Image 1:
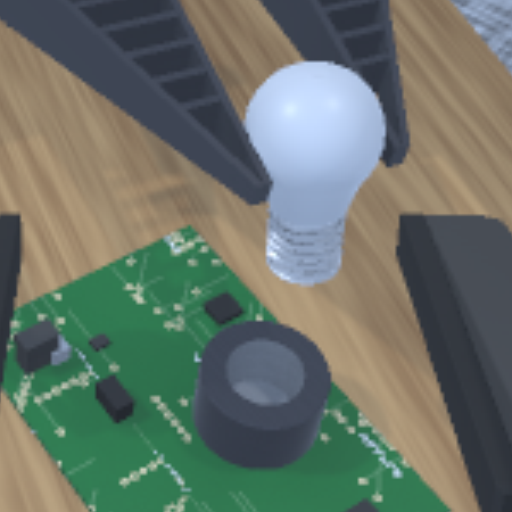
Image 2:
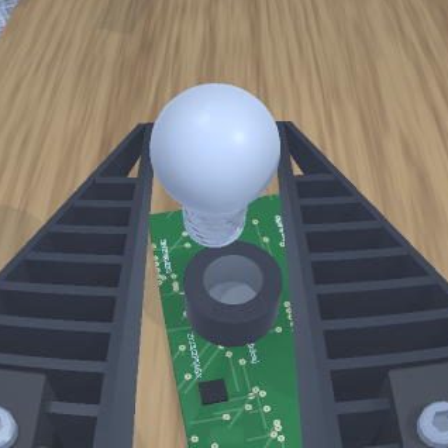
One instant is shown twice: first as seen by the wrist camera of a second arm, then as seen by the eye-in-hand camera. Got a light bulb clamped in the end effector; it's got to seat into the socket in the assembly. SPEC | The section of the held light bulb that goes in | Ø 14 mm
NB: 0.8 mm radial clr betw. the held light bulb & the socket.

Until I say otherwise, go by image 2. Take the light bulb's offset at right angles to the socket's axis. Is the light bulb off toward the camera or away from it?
toward
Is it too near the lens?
Yes
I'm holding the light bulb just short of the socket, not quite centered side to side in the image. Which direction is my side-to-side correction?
Rightward.
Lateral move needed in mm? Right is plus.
4.7 mm
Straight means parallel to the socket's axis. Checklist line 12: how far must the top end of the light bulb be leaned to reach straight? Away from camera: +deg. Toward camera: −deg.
10°
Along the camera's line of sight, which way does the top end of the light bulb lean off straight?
Toward the camera
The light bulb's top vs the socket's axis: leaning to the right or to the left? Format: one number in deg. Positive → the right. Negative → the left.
1
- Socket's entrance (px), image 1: (265, 371)
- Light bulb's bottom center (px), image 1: (303, 261)
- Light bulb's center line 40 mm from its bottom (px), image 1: (318, 77)
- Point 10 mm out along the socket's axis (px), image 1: (272, 341)
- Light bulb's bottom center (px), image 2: (214, 221)
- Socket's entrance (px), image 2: (233, 279)
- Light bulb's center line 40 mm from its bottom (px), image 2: (215, 112)
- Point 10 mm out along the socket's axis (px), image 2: (233, 258)
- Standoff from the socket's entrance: 2.90 cm
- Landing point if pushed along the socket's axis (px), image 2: (214, 287)
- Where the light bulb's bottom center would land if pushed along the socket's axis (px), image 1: (281, 355)
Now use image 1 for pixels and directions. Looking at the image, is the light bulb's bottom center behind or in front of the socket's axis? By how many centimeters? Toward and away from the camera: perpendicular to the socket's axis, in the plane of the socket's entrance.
Behind, 0.49 cm
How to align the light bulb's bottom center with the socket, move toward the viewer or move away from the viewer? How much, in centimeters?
Toward, 0.49 cm
